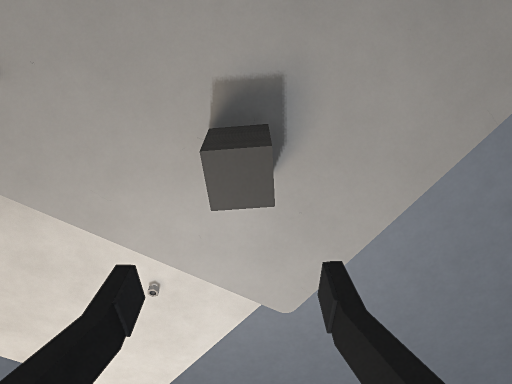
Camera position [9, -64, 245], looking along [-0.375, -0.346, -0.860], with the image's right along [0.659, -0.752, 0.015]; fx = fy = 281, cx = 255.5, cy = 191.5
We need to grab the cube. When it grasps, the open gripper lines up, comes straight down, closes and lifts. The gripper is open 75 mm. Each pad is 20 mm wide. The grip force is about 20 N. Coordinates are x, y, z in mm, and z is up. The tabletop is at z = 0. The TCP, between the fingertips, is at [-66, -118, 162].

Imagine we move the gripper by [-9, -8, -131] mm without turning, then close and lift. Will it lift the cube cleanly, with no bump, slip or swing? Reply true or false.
true
